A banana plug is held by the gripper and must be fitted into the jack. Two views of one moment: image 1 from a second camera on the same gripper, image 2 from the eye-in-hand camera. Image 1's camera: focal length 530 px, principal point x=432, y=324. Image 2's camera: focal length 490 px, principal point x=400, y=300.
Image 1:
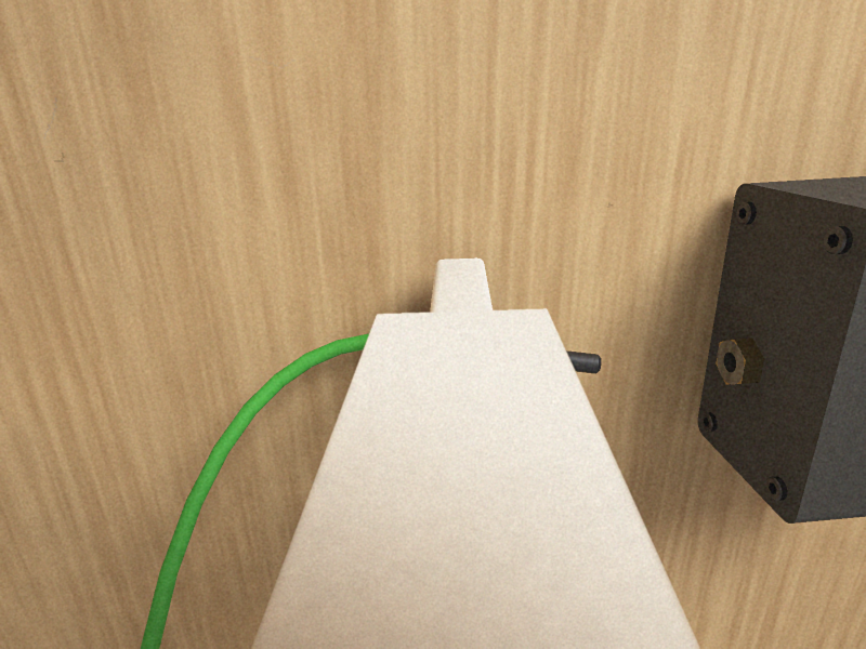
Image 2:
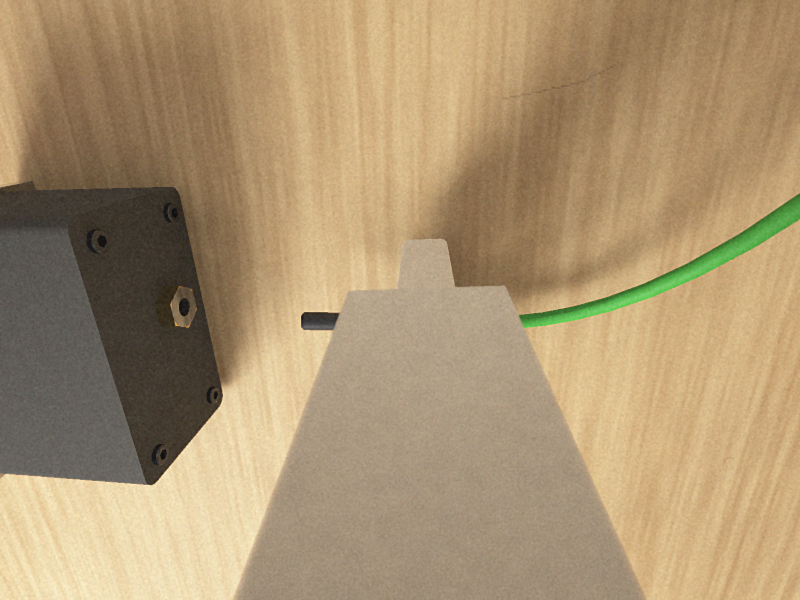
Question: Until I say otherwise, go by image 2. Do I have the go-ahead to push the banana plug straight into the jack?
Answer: No. Swing the banana plug's tail end 14 deg to the near side, pivoting on its leading end. Move the banana plug 3 mm toward the top of the picture. Then slide it straight in.
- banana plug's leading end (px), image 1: x=599, y=364
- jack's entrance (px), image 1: x=730, y=362
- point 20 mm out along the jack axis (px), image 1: x=635, y=369
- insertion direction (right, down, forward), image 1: [1.00, -0.07, 0.05]
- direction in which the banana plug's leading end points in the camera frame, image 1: [0.99, 0.11, -0.13]
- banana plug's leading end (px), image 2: x=301, y=321
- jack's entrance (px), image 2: x=184, y=307
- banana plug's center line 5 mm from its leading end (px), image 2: x=324, y=321
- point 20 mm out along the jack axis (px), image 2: x=267, y=308
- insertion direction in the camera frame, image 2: [-0.99, -0.01, 0.15]
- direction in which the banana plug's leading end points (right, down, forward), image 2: [-1.00, -0.02, -0.10]
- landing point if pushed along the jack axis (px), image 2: x=183, y=318
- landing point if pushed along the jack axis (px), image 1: x=735, y=354
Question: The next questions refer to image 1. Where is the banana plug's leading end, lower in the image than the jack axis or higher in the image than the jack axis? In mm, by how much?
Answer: higher, 2 mm
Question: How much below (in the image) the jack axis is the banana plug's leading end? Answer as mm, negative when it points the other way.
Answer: -2
